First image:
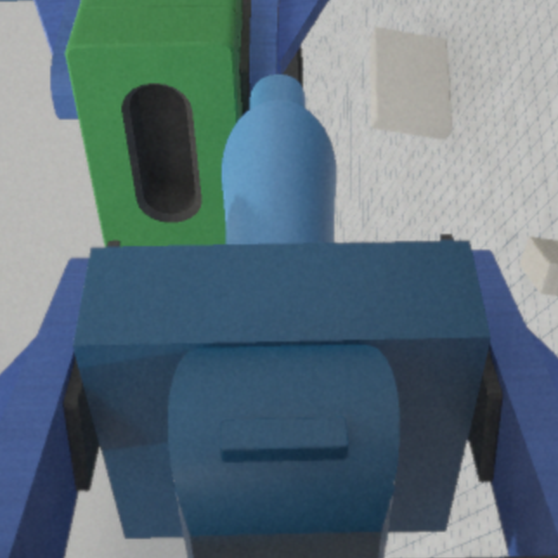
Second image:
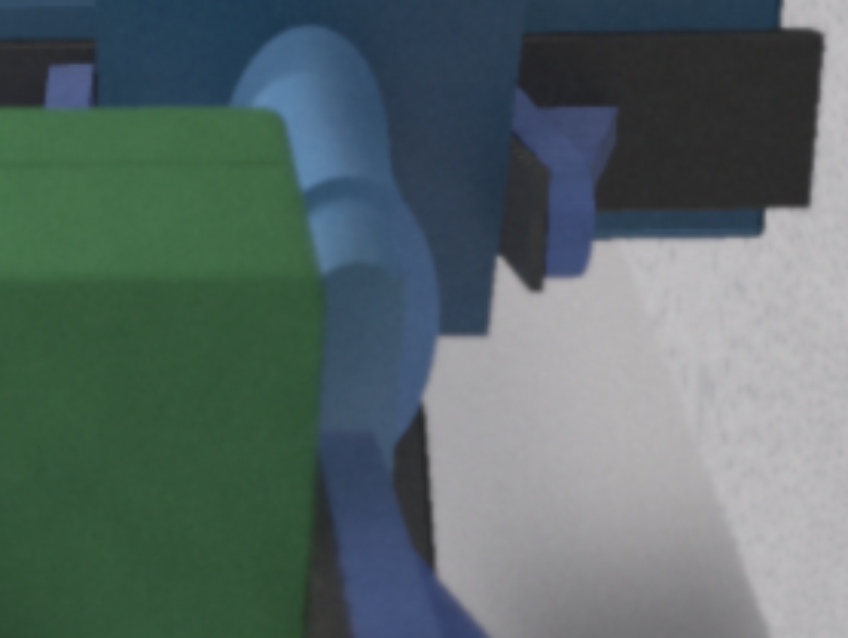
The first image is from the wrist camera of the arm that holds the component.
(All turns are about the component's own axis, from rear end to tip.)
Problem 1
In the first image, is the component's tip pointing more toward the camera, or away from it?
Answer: away
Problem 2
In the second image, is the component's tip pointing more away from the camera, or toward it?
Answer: toward
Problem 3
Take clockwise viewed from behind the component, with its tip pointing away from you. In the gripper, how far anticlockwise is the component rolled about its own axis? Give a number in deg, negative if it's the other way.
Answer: 0
